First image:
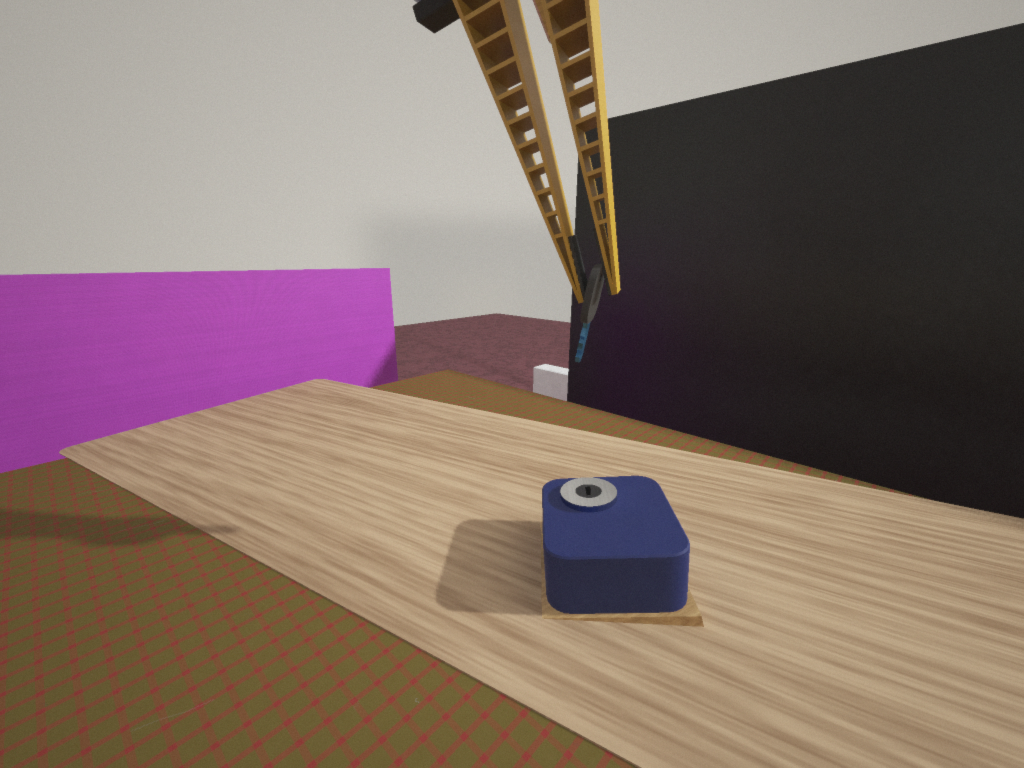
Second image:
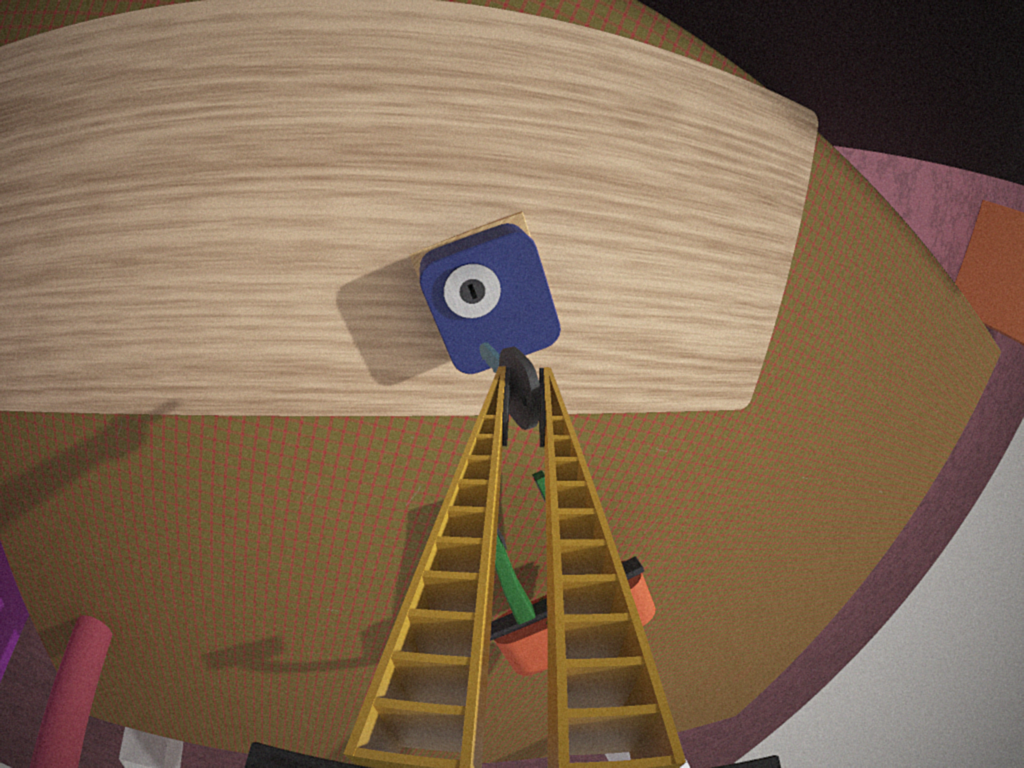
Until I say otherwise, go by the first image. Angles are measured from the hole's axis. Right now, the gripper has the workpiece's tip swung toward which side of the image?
Left

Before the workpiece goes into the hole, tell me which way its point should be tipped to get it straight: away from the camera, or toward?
Toward

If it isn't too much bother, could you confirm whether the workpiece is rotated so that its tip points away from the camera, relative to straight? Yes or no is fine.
Yes

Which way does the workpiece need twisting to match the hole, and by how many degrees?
Counterclockwise, 17°

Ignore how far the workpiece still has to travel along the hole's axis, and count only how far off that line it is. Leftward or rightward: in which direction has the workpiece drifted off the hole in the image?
Leftward
